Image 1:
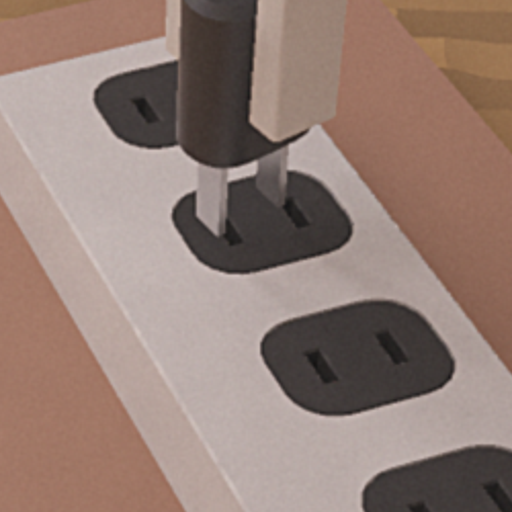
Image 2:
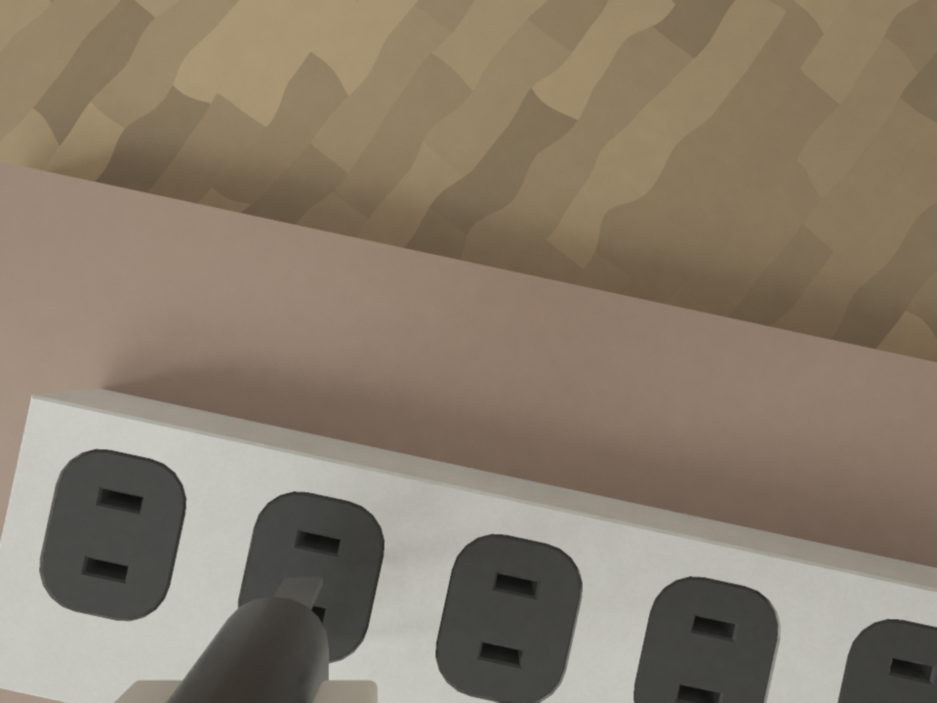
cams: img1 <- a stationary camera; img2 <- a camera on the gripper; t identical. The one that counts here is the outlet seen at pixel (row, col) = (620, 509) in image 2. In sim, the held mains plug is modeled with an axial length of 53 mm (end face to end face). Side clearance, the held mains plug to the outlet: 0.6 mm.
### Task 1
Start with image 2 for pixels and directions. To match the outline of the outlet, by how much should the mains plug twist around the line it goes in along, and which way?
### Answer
Clockwise, 12°.
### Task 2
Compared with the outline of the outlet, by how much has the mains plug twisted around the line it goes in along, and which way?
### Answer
Anticlockwise, 12°.
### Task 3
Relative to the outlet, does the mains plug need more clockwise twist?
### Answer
Yes.
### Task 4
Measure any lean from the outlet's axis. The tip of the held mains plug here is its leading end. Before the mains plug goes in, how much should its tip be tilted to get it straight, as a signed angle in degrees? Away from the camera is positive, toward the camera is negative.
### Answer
+2°
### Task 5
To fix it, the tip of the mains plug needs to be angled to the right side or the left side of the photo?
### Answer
It needs to be angled to the right side.
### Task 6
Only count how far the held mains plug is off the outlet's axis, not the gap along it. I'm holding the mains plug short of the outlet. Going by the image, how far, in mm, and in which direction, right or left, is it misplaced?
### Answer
35.1 mm, left
